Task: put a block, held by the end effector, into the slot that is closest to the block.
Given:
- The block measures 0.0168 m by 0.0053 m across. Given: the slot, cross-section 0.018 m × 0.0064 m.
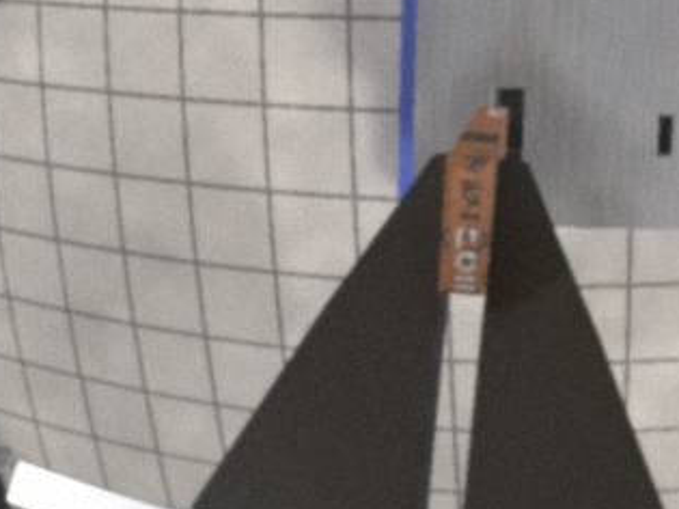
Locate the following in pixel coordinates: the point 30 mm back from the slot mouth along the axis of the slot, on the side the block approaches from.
(498, 170)
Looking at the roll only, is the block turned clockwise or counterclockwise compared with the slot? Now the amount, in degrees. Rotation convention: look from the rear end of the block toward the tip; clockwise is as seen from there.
1.9° clockwise
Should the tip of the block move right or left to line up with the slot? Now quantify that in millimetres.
2.1 mm right
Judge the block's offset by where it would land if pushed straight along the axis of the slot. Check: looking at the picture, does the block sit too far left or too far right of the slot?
Too far left
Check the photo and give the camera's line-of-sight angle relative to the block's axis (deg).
9.9
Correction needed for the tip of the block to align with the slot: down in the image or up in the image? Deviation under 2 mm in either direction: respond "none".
none
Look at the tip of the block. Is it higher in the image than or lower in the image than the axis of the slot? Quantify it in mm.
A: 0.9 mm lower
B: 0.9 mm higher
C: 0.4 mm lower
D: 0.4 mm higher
B
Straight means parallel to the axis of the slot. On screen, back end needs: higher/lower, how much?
Lower, 5.4°
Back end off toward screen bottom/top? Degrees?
Toward screen top, 5.4°
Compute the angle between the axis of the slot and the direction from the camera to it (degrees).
13.9
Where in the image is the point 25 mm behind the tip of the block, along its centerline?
(482, 176)
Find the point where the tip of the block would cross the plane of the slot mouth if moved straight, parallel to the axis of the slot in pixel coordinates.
(498, 126)
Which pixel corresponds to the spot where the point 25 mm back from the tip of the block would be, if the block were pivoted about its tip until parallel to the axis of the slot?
(478, 190)
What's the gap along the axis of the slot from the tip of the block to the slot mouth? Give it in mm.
Hard to tell from nearly end-on: probably 16 to 34 mm. A side view would help.
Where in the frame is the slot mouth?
(508, 130)
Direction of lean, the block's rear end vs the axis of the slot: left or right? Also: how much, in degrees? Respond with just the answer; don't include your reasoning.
1.3° right
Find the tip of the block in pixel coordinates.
(491, 150)
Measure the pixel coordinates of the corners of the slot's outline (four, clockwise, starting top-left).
(494, 88), (525, 89), (522, 172), (491, 170)
